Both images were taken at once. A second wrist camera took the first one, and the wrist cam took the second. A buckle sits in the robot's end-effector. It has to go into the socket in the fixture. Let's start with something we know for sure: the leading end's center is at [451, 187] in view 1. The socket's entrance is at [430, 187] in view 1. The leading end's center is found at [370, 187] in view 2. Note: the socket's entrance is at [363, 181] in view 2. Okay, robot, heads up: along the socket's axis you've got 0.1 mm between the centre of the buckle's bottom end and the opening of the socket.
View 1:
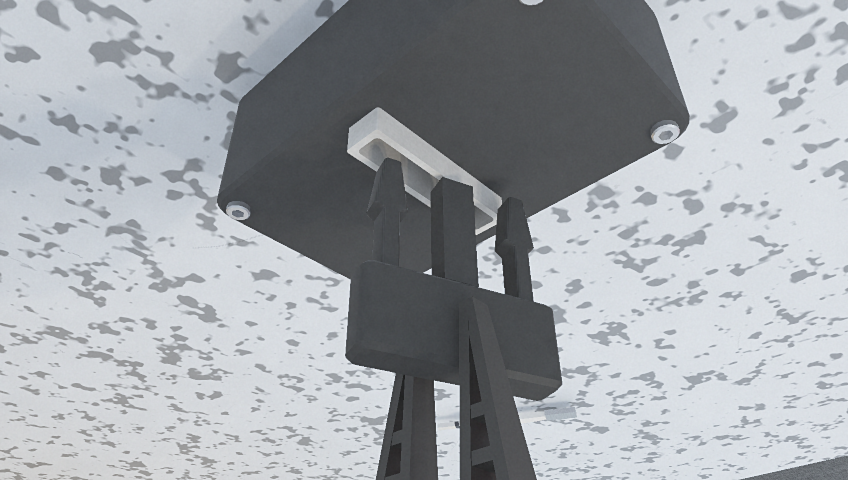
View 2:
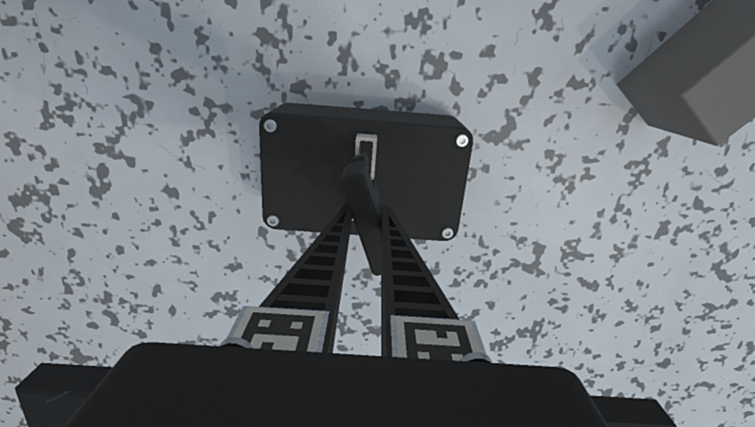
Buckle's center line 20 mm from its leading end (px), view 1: [454, 268]
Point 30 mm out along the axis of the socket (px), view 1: [431, 314]
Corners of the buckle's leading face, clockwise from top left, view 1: [386, 156], [523, 200], [510, 215], [375, 173]
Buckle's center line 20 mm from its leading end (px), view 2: [369, 204]
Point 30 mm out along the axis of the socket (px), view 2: [360, 206]
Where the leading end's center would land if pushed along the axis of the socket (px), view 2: [370, 187]
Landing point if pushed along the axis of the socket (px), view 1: [451, 186]
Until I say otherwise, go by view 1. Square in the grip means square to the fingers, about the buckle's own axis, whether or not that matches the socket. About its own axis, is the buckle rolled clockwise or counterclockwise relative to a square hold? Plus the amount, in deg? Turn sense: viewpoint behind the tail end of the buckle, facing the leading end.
21 degrees counterclockwise
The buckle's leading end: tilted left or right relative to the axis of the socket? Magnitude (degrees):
0 degrees
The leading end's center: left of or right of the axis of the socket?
Right
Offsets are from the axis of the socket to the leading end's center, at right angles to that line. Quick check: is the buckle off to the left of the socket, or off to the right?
It's off to the right.
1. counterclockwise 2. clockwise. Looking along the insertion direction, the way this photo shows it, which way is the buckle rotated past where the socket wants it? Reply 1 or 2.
1
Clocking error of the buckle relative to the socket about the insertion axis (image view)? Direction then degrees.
CCW 21 deg
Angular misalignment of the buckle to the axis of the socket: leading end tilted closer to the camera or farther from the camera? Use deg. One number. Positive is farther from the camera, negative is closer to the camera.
0
